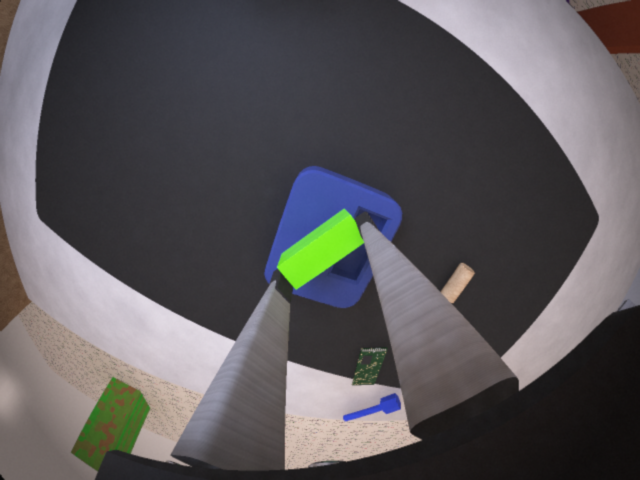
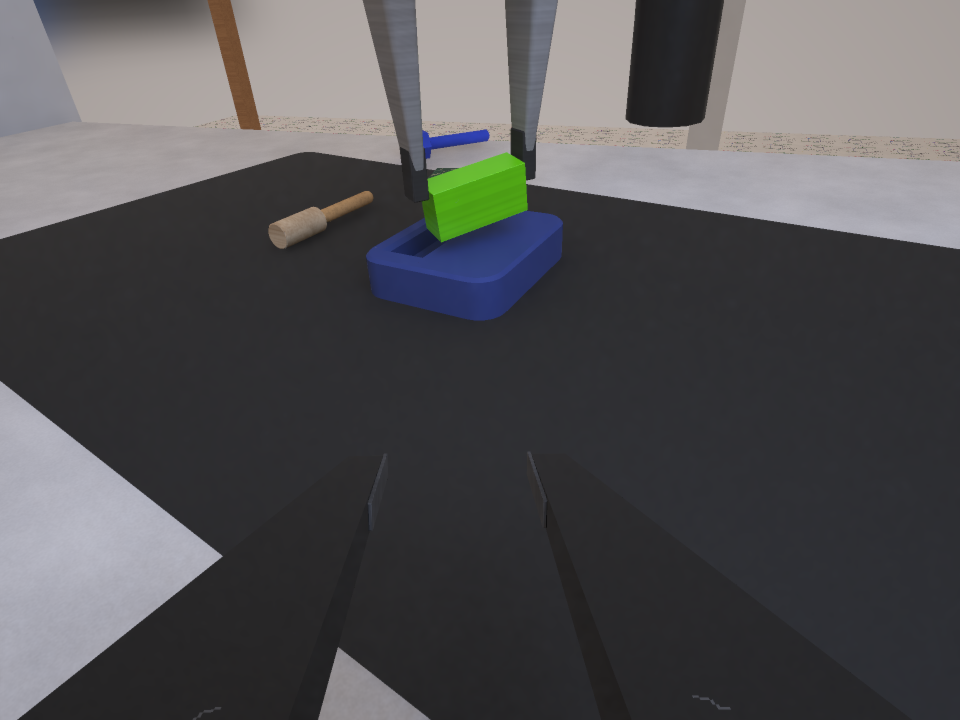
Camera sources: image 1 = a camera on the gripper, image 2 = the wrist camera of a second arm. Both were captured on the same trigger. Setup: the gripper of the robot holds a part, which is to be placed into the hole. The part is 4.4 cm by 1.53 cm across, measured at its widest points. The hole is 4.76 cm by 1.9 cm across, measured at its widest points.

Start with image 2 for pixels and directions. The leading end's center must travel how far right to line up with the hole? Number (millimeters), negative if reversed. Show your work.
Leading end at (477, 219), hole at (432, 234)
Gap along the axis ≈ 11.3 mm
Pushed straight in, it lands at (478, 242)
Its miss has a component of 45.1 px right
Scale that way ≈ 2.1 px/mm
Offset = 45.1 / 2.1 = 21.5 mm
Answer: -21.5
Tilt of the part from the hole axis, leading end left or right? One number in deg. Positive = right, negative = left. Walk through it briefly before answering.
Leading end at (477, 219)
20 mm back along its center line: (472, 177)
If it were straight, that would be at (475, 174)
The difference has a component of 3.6 px left
At about 2.31 px/mm, that's 3.6 / 2.31 = 1.6 mm
Its tail end leans asin(1.6 / 20) = 5° that way, so its leading end points right
Answer: 5
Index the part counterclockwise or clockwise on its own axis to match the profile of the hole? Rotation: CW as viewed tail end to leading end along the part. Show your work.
Across its leading end, its midline runs from (433, 235) to (518, 204)
Matched to the hole, that would run from (453, 244) to (499, 197)
So it's rolled about 33° clockwise
Answer: counterclockwise
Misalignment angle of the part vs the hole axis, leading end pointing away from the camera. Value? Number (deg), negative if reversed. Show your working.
Leading end at (477, 219)
20 mm back along its center line: (472, 177)
If it were straight, that would be at (475, 174)
The difference has a component of 2.0 px toward the camera
At about 0.65 px/mm, that's 2.0 / 0.65 = 3.1 mm
Its tail end leans asin(3.1 / 20) = 9° that way, so its leading end points away from the camera
Answer: 9
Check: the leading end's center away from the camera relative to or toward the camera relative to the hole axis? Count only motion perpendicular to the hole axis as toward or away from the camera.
toward
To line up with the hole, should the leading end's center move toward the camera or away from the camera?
away
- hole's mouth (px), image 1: (358, 248)
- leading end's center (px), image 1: (320, 241)
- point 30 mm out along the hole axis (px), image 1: (365, 274)
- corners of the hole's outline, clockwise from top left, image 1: (360, 209), (388, 220), (356, 282), (330, 274)
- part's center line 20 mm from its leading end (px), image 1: (321, 252)
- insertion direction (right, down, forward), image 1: [0.00, -0.41, 0.91]
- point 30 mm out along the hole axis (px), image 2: (426, 171)
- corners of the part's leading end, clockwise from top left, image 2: (426, 228), (510, 198), (527, 210), (441, 242)
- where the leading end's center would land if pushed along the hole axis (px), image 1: (320, 234)
